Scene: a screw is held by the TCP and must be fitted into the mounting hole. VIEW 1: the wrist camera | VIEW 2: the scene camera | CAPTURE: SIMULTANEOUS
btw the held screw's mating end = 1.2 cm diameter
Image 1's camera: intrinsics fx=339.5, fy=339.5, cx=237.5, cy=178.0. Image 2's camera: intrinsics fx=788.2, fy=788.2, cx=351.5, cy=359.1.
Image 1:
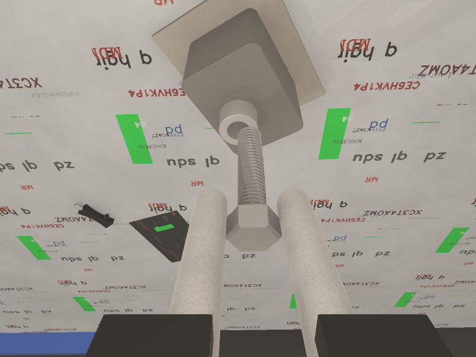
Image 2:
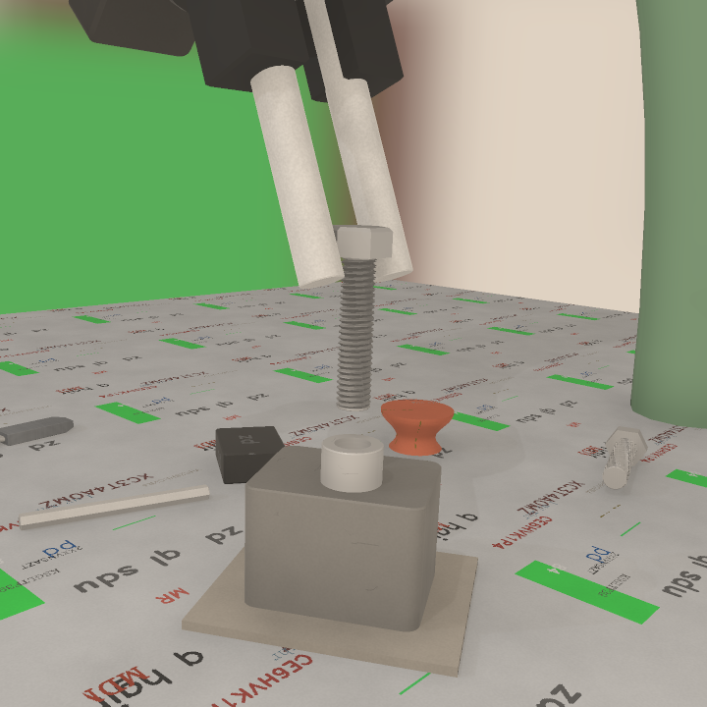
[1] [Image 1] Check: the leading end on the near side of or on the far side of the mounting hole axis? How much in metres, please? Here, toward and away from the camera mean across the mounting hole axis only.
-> Near side, 0.0054 m
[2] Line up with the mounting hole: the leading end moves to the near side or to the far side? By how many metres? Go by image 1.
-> Far side, 0.0054 m
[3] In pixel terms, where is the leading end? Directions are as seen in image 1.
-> [249, 135]
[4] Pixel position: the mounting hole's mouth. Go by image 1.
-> [238, 130]
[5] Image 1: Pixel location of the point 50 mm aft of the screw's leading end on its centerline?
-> [252, 216]
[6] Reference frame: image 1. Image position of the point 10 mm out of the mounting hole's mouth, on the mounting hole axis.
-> [238, 143]
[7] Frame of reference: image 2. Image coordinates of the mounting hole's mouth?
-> [352, 443]
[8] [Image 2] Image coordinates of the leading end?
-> [353, 406]
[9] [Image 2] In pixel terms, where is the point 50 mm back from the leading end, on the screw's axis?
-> [359, 259]
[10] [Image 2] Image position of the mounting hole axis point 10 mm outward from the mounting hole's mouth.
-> [353, 414]
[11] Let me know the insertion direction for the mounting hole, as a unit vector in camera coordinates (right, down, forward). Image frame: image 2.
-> [-0.04, 0.98, 0.22]
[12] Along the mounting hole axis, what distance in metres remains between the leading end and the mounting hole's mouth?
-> 0.0104 m
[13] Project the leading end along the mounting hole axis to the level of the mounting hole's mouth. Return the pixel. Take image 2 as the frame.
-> [352, 436]
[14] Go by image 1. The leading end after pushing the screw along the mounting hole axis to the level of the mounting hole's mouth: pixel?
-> [249, 122]
